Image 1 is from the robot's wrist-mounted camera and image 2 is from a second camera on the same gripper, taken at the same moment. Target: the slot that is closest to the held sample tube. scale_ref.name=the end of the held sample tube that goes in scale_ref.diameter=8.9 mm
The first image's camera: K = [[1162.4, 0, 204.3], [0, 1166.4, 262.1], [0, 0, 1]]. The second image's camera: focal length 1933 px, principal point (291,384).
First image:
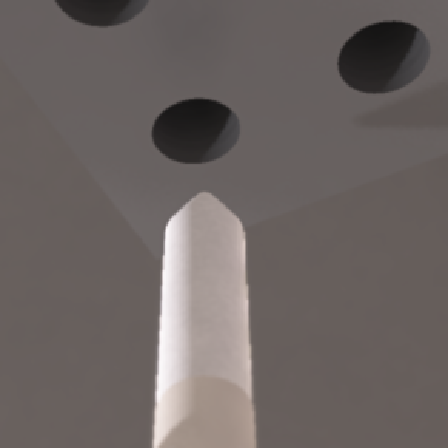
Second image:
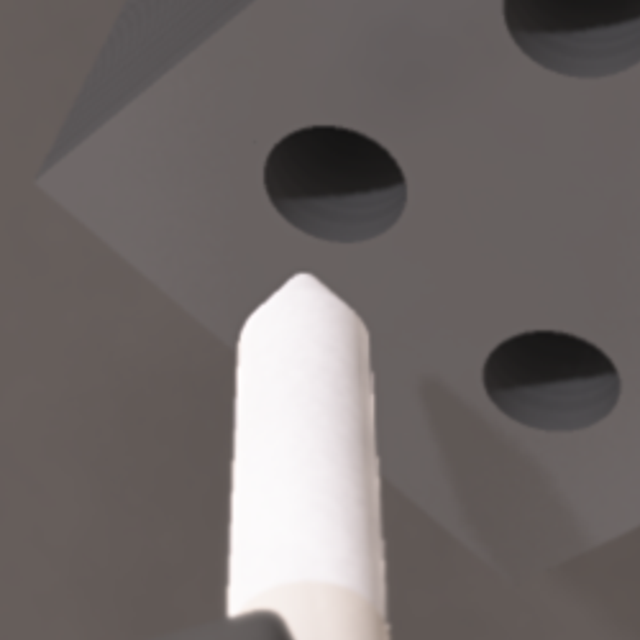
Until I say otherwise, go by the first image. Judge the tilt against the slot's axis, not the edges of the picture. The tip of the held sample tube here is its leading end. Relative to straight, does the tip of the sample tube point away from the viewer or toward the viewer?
away

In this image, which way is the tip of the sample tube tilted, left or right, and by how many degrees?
Right, 3 degrees
